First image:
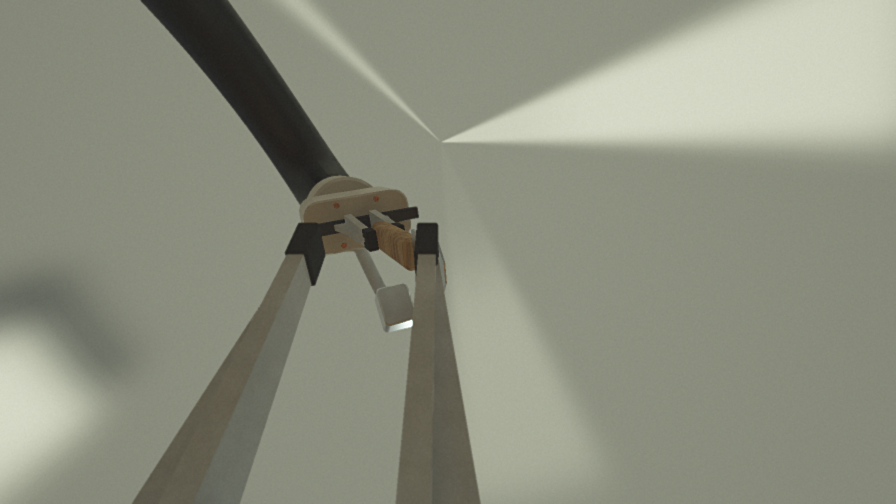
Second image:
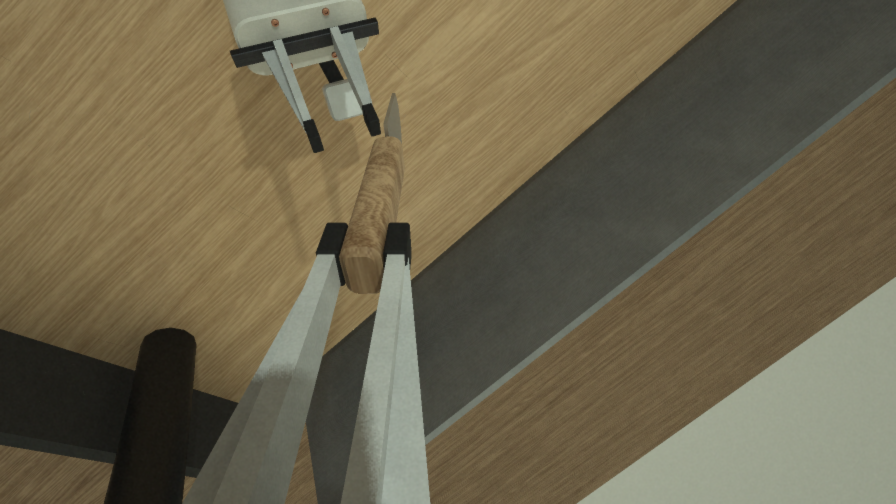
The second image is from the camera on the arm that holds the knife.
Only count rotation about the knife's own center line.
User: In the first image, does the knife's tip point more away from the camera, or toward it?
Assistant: toward
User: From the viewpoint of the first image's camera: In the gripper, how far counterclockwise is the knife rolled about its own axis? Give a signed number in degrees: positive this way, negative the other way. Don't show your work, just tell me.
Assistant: -3
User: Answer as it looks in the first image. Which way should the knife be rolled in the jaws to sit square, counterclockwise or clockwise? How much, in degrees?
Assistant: 3° counterclockwise
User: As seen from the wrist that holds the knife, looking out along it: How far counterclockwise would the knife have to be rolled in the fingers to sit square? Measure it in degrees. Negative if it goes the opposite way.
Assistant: -3
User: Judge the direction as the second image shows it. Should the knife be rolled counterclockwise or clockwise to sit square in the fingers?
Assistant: clockwise
